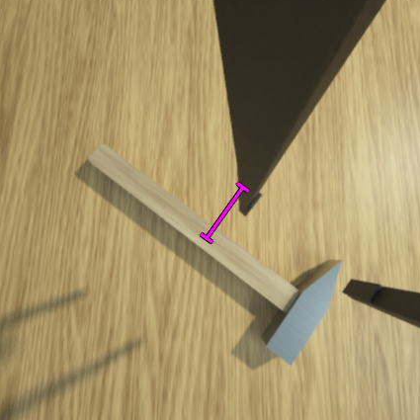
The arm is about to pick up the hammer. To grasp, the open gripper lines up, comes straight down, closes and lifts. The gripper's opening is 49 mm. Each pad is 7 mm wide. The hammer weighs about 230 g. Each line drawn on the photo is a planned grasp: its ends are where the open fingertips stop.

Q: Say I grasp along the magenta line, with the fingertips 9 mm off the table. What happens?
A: A finger hits the hammer on the way in.
